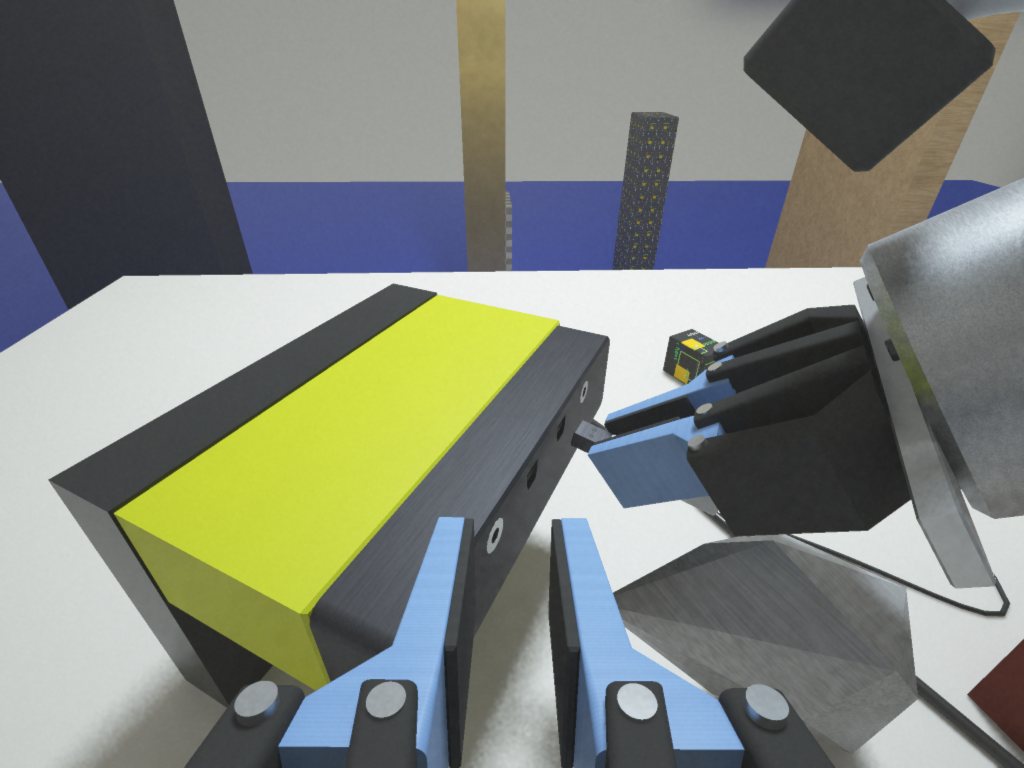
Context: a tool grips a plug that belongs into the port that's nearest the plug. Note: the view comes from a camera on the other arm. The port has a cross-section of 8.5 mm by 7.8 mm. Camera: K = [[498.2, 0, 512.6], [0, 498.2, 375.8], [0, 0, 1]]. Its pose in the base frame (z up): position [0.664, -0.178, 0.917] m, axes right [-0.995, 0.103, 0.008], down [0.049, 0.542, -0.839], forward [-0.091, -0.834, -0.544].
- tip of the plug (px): (575, 433)
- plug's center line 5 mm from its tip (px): (588, 439)

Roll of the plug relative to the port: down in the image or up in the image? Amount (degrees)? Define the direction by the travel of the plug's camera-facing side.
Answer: 0 degrees

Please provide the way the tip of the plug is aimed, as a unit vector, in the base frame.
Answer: [0.83, -0.53, 0.18]
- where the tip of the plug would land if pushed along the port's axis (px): (561, 429)
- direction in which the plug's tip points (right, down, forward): [-0.88, -0.40, 0.27]
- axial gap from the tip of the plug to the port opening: 6 mm

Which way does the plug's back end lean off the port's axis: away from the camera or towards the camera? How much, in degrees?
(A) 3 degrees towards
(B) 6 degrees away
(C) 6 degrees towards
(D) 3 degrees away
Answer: B

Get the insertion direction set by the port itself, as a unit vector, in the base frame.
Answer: [0.86, -0.52, 0.00]
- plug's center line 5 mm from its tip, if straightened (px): (589, 437)

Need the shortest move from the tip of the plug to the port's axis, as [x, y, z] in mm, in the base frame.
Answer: [0.0, 0.0, 0.0]
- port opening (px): (561, 429)
